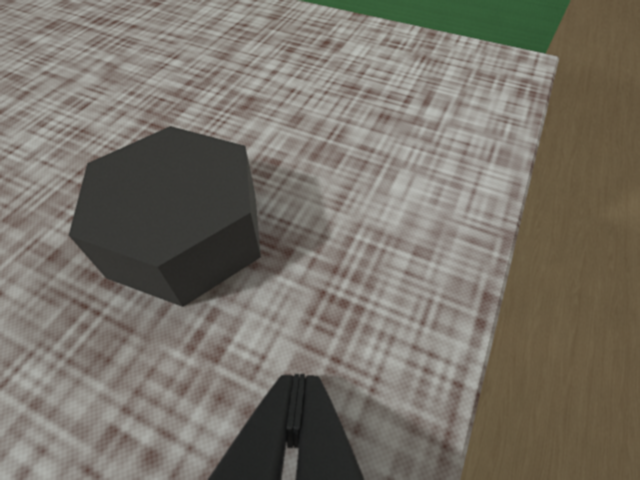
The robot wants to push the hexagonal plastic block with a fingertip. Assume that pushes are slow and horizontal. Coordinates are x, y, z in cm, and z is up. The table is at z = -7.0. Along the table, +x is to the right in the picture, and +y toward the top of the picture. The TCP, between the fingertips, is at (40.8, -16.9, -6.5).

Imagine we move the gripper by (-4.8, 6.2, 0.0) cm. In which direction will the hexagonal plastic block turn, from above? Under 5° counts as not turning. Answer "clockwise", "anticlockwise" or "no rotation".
no rotation

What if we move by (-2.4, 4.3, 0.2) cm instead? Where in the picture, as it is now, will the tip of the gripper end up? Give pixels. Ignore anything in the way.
(250, 285)

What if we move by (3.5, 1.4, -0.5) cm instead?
(383, 351)

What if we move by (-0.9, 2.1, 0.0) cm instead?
(280, 333)
